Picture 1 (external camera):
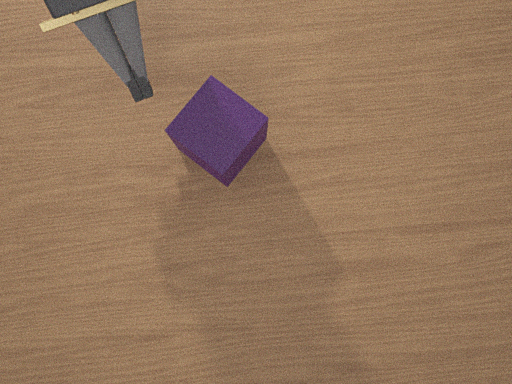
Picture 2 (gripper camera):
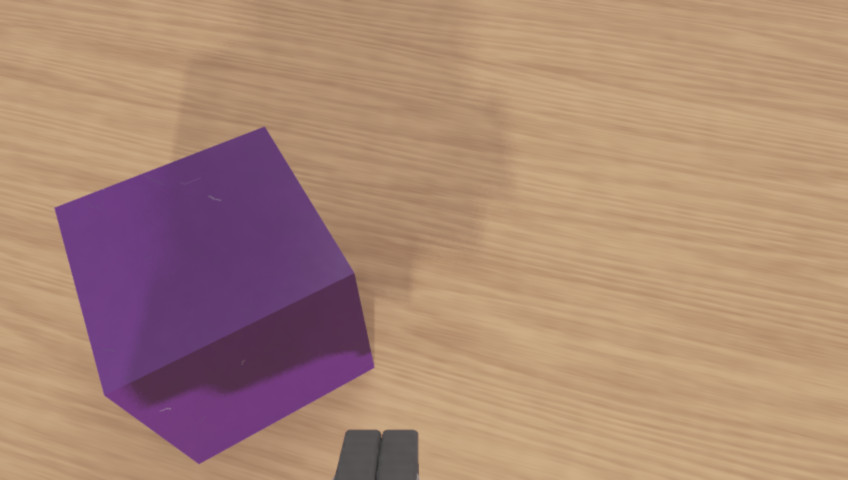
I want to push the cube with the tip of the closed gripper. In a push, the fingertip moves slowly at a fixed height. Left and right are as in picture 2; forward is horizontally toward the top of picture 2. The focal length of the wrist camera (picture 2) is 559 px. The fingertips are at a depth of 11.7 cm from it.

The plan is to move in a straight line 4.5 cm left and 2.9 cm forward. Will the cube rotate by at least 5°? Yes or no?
Yes

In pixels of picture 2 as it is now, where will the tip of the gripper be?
(200, 341)

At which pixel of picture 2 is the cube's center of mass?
(231, 296)
